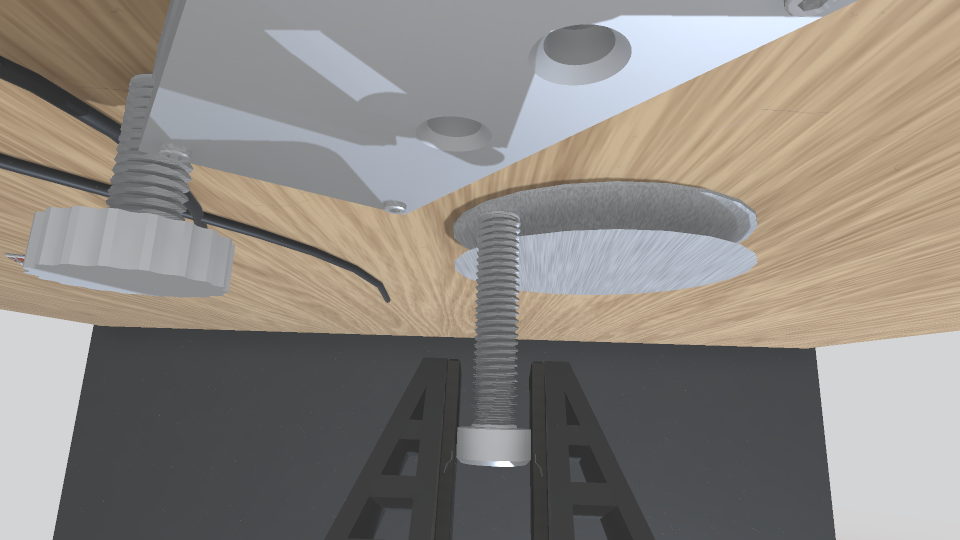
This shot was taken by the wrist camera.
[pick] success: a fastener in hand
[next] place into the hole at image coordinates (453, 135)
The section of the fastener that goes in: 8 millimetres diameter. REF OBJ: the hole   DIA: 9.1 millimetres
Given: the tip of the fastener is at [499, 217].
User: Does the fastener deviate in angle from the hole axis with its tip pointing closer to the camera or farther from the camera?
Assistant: Farther

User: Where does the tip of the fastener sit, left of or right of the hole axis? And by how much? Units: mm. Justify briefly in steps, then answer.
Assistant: Tip at [499, 217], hole at [453, 135]
Gap along the axis ≈ 10.4 mm
Pushed straight in, it lands at [500, 165]
Its miss has a component of 47.6 px right
Scale that way ≈ 5.58 px/mm
Offset = 47.6 / 5.58 = 8.5 mm
Final answer: 8.5 mm right

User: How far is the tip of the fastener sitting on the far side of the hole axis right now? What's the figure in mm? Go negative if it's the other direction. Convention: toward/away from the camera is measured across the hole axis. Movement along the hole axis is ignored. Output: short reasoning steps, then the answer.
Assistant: Tip at [499, 217], hole at [453, 135]
Gap along the axis ≈ 10.4 mm
Pushed straight in, it lands at [500, 165]
Its miss has a component of 28.2 px farther from the camera
Scale that way ≈ 2.39 px/mm
Offset = 28.2 / 2.39 = 11.8 mm
Final answer: 11.8

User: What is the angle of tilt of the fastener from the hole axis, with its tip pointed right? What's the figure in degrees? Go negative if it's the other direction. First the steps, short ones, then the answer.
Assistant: Tip at [499, 217]
30 mm back along its center line: [495, 382]
If it were straight, that would be at [495, 382]
The difference has a component of 0.3 px left
At about 5.8 px/mm, that's 0.3 / 5.8 = 0.1 mm
Its back end leans asin(0.1 / 30) = 0° that way
Final answer: 0

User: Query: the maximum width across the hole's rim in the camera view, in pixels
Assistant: 54

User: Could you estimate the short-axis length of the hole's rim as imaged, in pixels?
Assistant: 24
